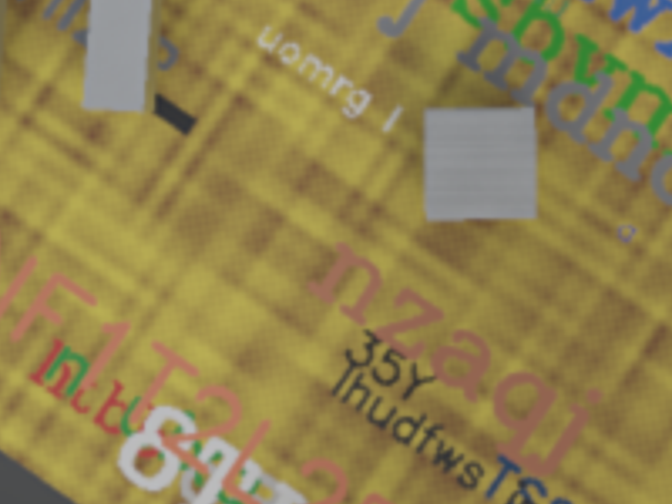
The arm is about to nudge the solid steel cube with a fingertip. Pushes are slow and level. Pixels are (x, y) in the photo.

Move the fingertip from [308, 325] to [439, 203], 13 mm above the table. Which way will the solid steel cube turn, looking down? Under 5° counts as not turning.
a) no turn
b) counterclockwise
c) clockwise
a
